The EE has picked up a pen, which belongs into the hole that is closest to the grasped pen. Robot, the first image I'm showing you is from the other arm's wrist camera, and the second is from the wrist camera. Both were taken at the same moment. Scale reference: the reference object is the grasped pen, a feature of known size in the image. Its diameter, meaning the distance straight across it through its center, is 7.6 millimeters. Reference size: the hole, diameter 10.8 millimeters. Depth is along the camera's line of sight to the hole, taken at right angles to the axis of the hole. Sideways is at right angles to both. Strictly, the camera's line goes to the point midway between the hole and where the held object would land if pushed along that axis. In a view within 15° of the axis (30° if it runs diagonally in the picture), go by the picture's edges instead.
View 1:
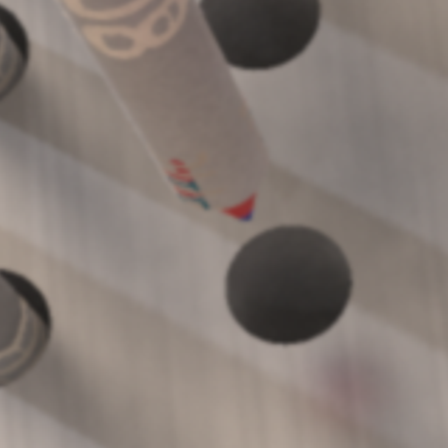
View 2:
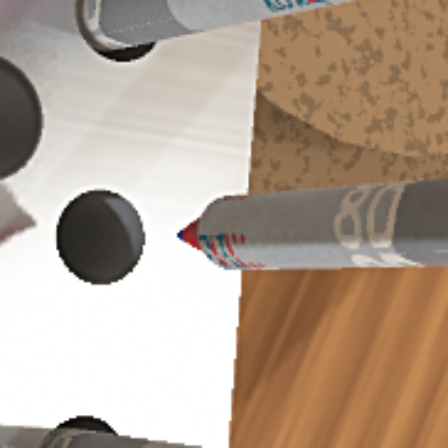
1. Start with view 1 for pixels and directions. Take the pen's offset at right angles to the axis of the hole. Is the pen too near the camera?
Yes
